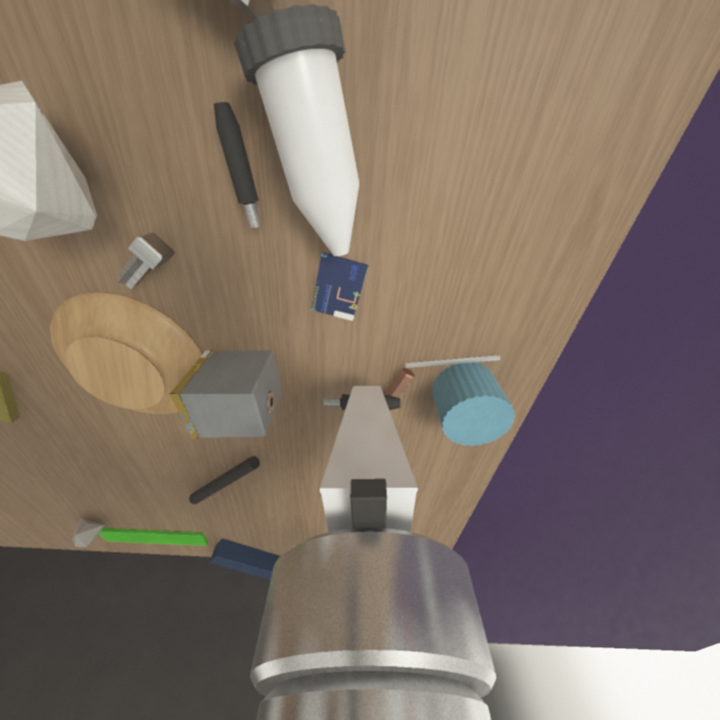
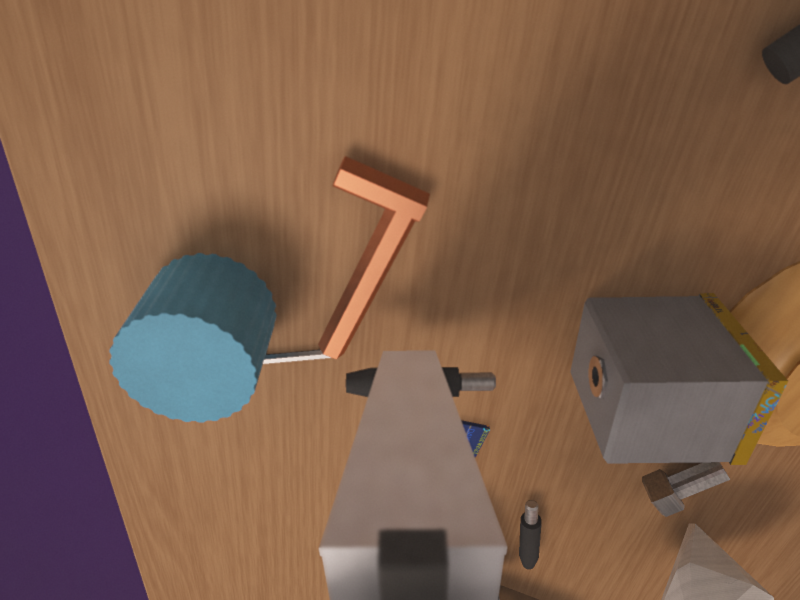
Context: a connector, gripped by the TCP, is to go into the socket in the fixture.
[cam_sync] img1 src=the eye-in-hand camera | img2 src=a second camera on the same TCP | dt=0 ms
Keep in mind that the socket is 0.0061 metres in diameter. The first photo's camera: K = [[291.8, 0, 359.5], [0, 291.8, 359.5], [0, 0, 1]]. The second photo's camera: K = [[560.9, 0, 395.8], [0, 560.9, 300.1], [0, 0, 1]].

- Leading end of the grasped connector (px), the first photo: (322, 401)
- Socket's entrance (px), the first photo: (271, 401)
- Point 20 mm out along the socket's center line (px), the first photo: (305, 401)
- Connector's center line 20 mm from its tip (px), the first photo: (357, 402)
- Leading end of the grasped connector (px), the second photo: (494, 381)
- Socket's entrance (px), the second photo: (595, 376)
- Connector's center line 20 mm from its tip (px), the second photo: (427, 382)
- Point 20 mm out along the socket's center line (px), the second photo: (528, 377)
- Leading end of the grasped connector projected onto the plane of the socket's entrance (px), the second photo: (595, 380)
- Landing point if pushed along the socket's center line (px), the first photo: (270, 401)
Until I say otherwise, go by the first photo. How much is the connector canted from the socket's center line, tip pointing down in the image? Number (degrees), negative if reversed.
-1
